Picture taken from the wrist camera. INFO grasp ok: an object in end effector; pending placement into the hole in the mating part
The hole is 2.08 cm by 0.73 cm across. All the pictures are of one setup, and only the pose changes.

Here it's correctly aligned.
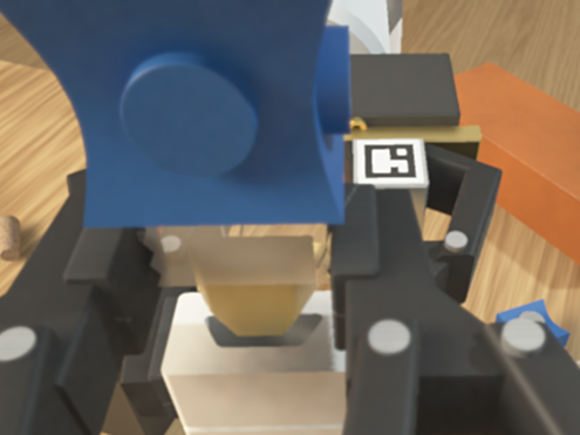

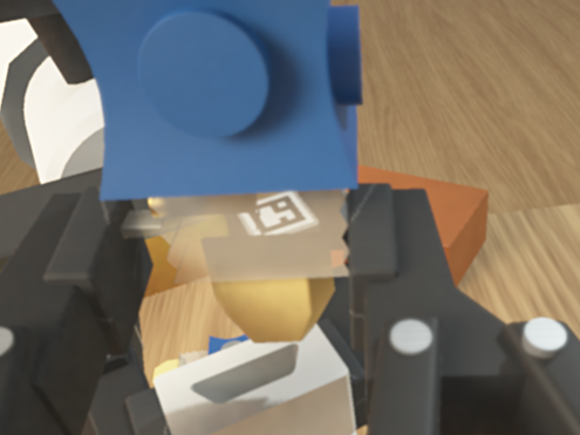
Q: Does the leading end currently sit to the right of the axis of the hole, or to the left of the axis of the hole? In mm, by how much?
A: 6 mm right
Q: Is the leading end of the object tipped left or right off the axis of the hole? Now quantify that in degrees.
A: 2° left
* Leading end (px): (278, 335)
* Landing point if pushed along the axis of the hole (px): (287, 376)
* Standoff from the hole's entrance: 10 mm

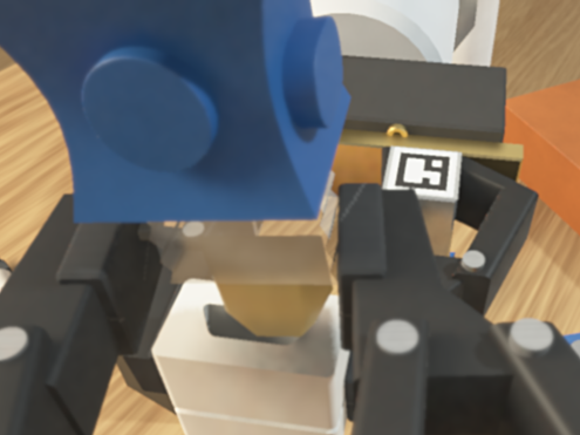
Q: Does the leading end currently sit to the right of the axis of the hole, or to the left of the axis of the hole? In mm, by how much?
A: 4 mm right
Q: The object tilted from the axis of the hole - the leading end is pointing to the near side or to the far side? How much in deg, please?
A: 3° to the near side
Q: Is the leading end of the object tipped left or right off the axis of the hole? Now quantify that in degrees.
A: 6° right
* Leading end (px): (280, 328)
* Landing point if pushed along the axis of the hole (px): (281, 334)
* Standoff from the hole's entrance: 2 mm
